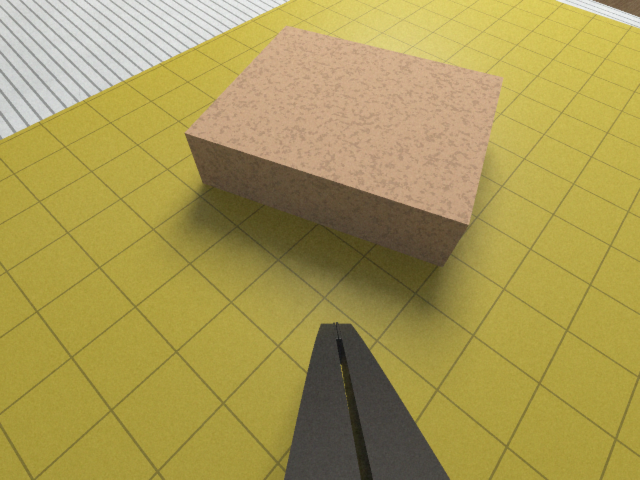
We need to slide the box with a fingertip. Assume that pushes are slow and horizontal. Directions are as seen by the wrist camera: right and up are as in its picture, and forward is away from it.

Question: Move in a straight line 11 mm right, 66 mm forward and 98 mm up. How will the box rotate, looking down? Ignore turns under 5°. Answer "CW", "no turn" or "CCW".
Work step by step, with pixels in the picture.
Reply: The push goes from (335, 334) to (349, 137).
In the picture, it goes mostly up.
The center of mass is at (353, 130). Projected to the push's height, it's at (352, 136).
The push's line passes through the center of mass.
Pushing up, through the center of mass, slides it with almost no turn.
Answer: no turn
